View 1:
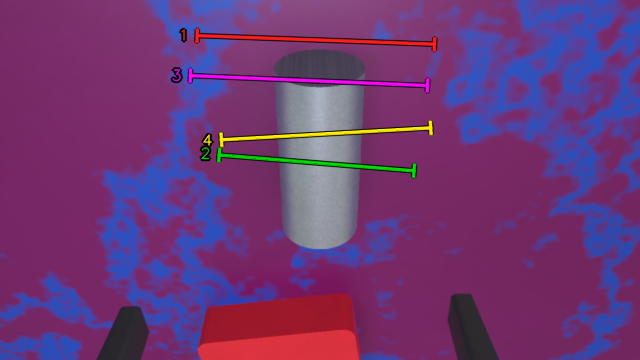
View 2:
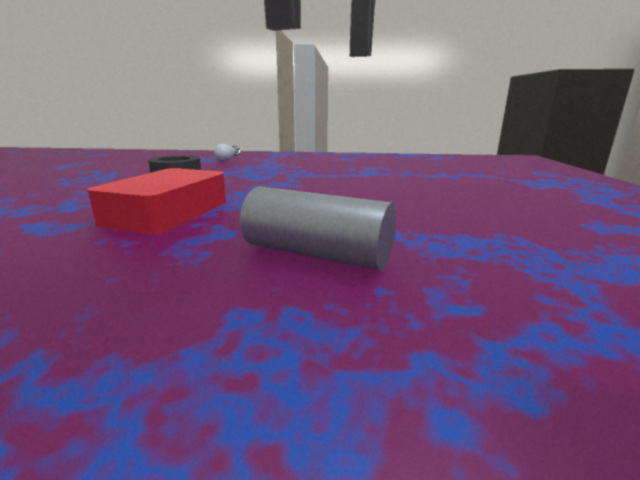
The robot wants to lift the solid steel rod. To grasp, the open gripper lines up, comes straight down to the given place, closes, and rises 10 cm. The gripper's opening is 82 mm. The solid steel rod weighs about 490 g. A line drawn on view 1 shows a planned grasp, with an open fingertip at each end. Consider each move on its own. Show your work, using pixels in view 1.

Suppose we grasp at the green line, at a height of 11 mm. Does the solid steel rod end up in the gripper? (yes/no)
Open fingertips: [219, 155] and [414, 170]
Way in: clear.
The fingers overlap it by 22 mm from their tips.
Width at the pads: 33 mm
Once gripped, the pads press on it about 5° from head-on.
Weight: about 490 g
Center of mass: [319, 153], 8 mm horizontally from the middle of where it's gripped
The pads can hold that.
Answer: yes

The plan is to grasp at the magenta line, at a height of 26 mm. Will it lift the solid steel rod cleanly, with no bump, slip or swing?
Open fingertips: [190, 75] and [427, 85]
Way in: clear.
The fingers overlap it by 7 mm from their tips.
They meet a corner or a slope.
That's too steep for friction to hold.
Answer: No.
